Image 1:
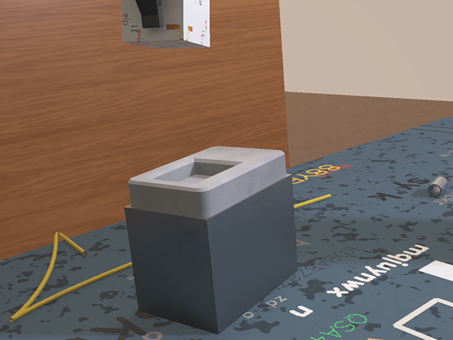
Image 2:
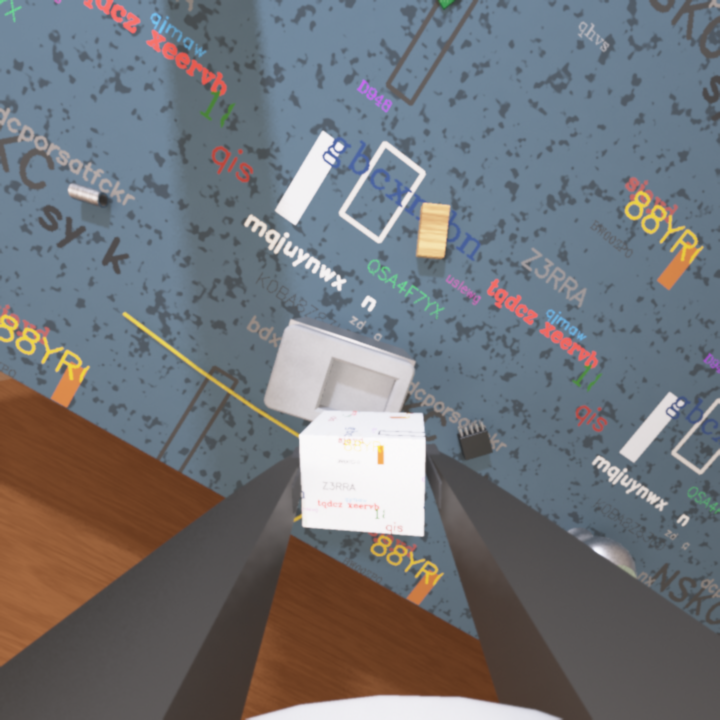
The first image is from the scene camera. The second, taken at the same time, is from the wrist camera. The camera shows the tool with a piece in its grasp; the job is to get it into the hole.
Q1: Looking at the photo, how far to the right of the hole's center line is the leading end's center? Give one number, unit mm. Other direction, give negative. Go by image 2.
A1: 7.7

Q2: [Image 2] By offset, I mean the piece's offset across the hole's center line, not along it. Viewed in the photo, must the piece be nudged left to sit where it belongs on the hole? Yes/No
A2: Yes

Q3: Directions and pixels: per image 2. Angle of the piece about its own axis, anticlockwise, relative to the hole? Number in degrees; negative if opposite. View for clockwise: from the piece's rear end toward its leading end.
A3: 19

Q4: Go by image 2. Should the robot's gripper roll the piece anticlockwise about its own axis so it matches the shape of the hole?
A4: no

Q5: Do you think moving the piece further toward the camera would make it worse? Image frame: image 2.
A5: No

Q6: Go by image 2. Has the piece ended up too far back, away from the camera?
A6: Yes

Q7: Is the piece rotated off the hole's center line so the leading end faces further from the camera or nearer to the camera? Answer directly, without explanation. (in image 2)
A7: further

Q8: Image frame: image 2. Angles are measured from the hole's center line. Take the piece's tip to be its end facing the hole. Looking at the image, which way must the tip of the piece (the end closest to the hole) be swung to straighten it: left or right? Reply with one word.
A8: left

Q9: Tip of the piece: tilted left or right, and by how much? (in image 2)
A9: Right by 9°
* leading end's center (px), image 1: [168, 44]
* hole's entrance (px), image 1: [194, 169]
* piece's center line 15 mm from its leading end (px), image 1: [167, 16]
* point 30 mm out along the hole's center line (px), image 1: [188, 119]
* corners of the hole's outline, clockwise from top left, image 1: [147, 177], [193, 158], [239, 162], [194, 182]
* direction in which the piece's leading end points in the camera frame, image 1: [0.00, 0.99, 0.12]
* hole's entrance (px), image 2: [357, 394]
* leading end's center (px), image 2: [372, 449]
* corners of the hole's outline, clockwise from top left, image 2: [333, 360], [396, 380], [379, 428], [317, 409]
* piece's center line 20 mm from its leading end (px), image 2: [365, 470]
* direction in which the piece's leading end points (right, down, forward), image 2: [0.13, -0.12, 0.98]
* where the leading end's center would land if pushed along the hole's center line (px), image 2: [368, 401]
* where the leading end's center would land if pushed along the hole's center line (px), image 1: [182, 173]
